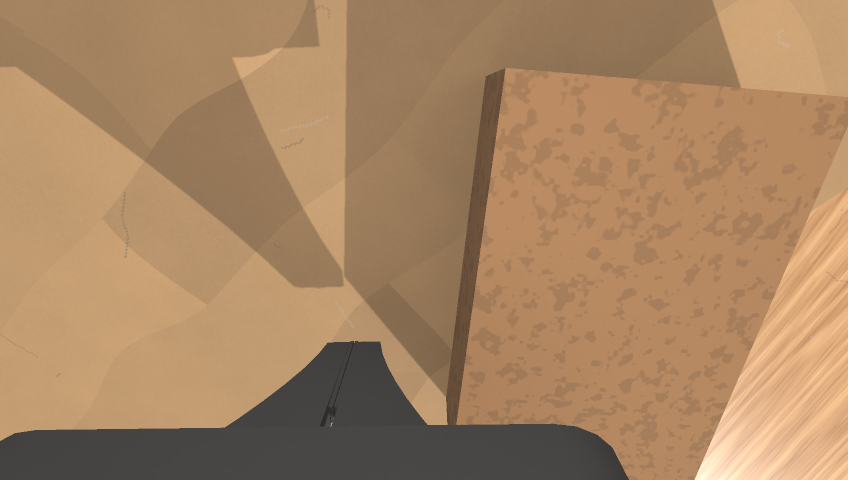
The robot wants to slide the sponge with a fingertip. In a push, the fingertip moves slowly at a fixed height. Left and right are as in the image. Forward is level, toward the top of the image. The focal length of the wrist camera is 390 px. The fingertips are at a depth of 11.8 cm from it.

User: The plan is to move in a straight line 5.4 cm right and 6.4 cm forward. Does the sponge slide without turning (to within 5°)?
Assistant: No
